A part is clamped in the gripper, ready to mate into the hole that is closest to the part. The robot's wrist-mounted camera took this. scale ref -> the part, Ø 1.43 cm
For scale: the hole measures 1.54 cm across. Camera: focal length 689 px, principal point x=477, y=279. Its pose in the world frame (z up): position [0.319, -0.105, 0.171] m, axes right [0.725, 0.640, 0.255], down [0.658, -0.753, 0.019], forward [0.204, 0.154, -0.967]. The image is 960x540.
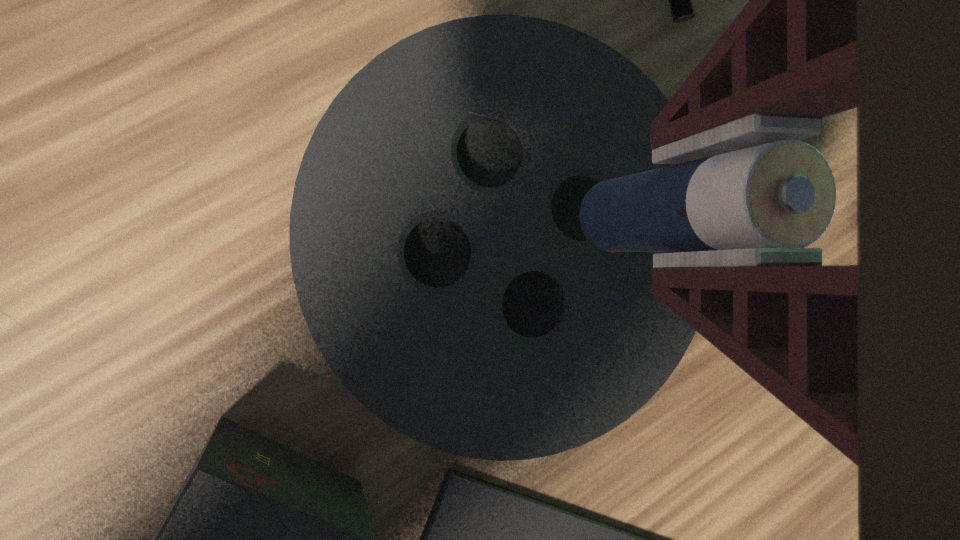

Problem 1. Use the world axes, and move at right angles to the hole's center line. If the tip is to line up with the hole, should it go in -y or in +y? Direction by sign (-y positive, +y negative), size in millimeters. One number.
-5
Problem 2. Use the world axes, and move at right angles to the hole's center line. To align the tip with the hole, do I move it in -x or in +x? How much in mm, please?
0 mm
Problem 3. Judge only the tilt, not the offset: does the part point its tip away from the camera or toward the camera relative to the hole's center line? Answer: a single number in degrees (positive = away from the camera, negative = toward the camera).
-1
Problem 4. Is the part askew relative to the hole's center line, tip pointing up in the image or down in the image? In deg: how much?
Up, 1 degree
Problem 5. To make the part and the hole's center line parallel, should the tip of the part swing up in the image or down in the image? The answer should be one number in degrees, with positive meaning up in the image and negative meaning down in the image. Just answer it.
-1
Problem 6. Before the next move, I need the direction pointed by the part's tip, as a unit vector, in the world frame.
[-0.03, 0.00, -1.00]
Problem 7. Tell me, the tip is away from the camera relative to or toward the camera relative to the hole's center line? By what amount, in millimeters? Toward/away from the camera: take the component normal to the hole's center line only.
Toward, 4 mm
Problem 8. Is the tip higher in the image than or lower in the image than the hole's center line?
Lower
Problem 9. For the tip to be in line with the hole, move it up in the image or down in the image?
Up
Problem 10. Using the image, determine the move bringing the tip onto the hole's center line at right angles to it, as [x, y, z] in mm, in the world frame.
[0.5, 5.2, 0.0]
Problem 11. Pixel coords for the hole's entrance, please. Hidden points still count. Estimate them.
x=584, y=207
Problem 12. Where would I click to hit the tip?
x=611, y=216
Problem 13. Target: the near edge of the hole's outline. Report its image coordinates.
x=553, y=213
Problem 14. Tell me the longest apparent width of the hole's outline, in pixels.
67 px
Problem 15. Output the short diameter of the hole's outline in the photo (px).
61 px
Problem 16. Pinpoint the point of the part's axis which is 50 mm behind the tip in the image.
x=793, y=194
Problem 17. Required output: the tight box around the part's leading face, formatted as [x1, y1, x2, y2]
[578, 180, 644, 251]
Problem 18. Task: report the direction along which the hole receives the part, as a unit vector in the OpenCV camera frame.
[-0.25, -0.02, 0.97]
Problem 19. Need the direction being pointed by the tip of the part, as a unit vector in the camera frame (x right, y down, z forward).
[-0.28, -0.03, 0.96]
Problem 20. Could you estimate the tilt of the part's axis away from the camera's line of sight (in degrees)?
27 degrees
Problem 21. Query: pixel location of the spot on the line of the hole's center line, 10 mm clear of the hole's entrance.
x=603, y=203
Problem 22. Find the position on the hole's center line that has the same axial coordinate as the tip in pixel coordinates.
x=629, y=198
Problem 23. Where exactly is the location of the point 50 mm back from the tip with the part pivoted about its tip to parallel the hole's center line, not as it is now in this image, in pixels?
x=785, y=188
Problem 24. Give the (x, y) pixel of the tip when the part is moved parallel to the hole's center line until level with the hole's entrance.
x=569, y=222
